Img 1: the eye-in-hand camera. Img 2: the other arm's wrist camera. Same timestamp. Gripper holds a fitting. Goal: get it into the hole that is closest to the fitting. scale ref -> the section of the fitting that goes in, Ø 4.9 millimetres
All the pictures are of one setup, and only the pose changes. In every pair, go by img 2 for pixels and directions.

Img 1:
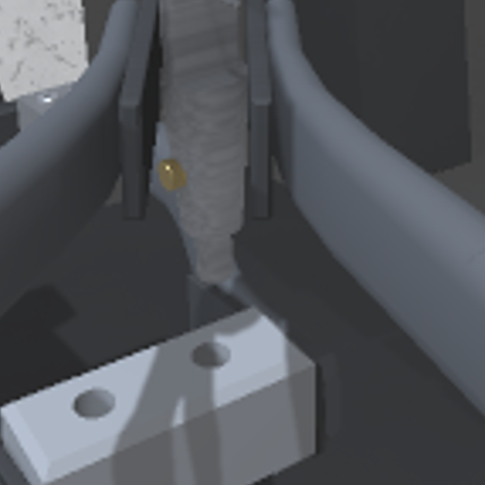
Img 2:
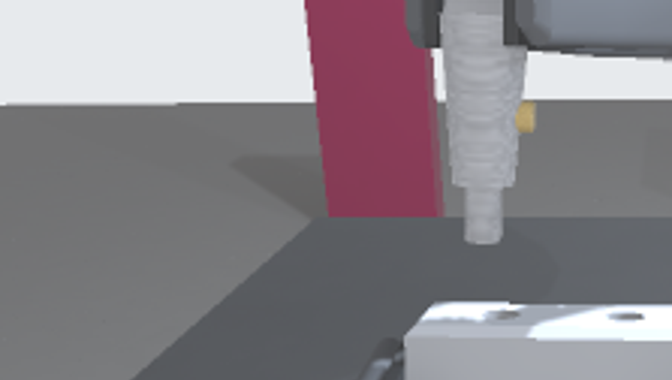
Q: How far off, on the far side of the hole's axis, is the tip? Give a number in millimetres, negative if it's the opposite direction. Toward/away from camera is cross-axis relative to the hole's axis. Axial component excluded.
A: -1.8
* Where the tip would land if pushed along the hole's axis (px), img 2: [483, 317]
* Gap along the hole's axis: 10.8 mm

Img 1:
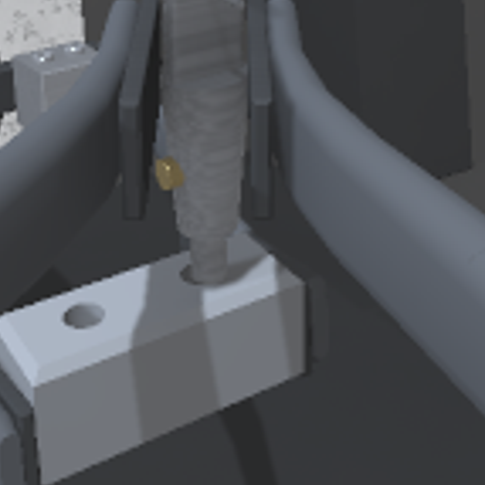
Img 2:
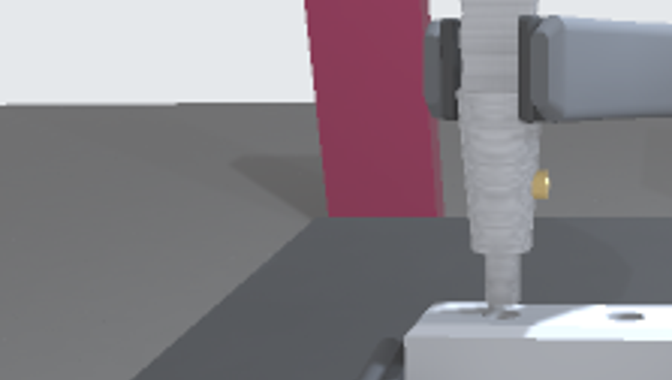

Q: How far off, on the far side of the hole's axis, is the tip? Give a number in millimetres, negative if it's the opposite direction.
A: 2.4
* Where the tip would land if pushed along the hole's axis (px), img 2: [502, 310]
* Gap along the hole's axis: 1.1 mm

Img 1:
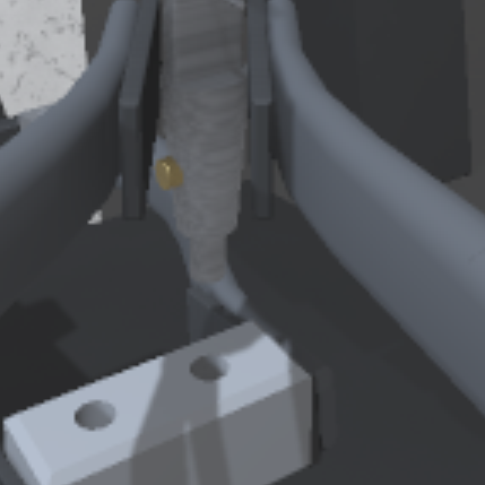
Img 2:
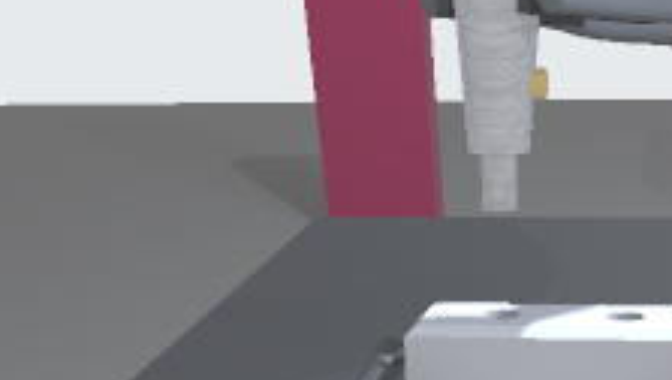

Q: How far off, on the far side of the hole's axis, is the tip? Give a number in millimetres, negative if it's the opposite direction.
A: 0.0
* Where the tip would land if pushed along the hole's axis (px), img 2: [500, 314]
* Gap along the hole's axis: 14.9 mm

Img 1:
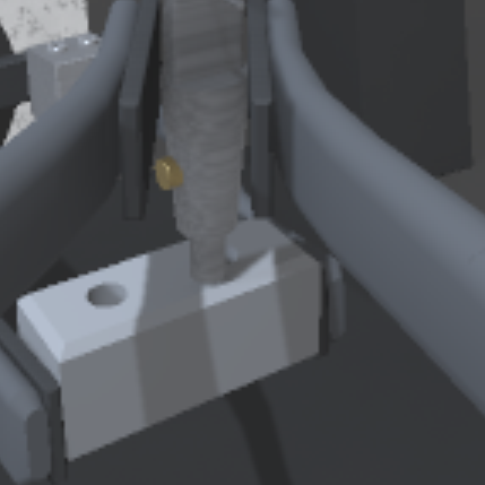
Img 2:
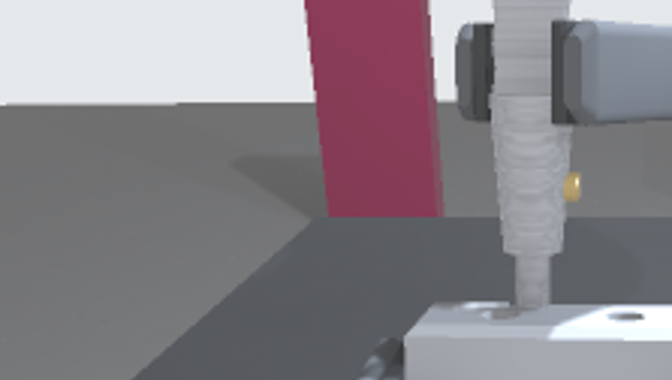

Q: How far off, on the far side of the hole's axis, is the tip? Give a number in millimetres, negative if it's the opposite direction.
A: 3.4
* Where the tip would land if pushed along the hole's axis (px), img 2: [533, 308]
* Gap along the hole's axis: 0.7 mm

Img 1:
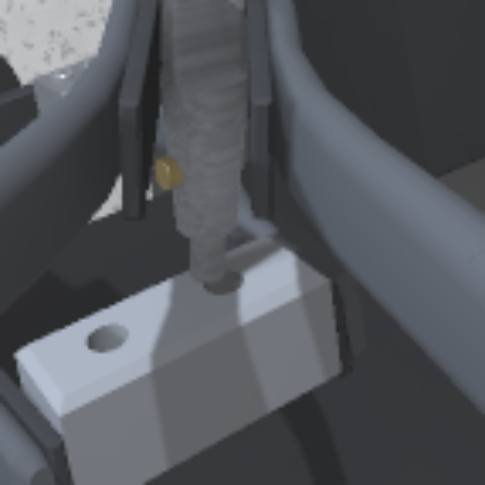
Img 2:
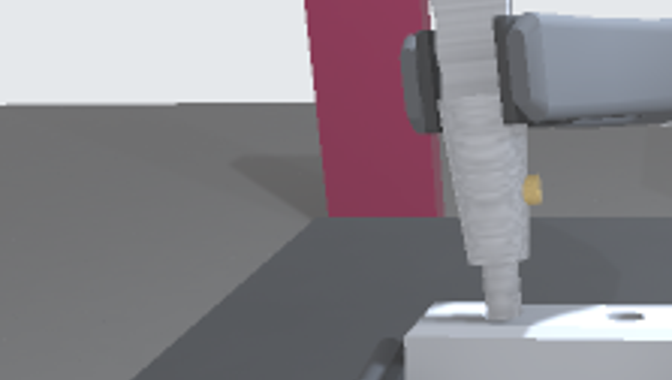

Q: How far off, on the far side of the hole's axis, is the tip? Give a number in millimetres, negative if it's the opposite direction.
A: -2.7
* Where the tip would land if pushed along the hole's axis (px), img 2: [505, 319]
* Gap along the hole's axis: 0.4 mm
